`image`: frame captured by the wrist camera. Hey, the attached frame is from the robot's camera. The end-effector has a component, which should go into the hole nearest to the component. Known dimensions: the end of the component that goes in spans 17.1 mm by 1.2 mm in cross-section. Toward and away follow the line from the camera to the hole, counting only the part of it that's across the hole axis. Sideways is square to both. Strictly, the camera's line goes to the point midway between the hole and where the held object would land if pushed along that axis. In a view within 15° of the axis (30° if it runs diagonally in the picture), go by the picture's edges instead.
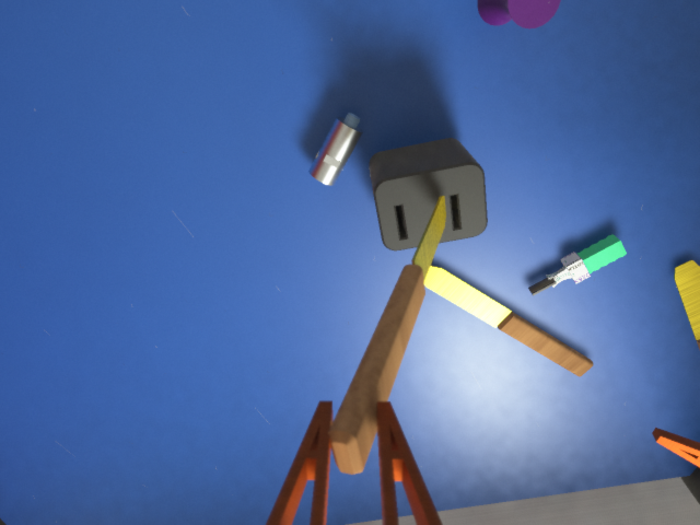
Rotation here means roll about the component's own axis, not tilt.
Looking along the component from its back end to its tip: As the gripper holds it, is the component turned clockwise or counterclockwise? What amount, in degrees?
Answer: 10.5° counterclockwise

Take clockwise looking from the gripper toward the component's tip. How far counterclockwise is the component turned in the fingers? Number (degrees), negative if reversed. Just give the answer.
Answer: 10.5

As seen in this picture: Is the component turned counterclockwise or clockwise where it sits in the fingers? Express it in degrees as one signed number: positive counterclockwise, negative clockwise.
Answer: 10.5
